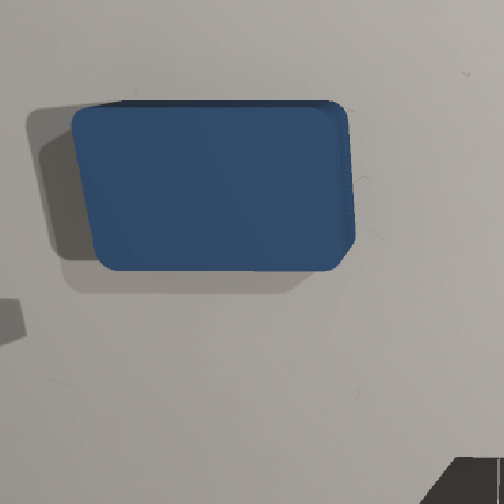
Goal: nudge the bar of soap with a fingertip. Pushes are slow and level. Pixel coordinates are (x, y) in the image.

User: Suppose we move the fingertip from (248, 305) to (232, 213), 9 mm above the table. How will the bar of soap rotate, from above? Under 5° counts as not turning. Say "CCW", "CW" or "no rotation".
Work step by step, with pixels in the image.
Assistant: In the image, it goes mostly up.
The center of mass is at (223, 185). Projected to the push's height, it's at (227, 182).
The push's line passes through the center of mass.
Pushing up, through the center of mass, slides it with almost no turn.
Answer: no rotation
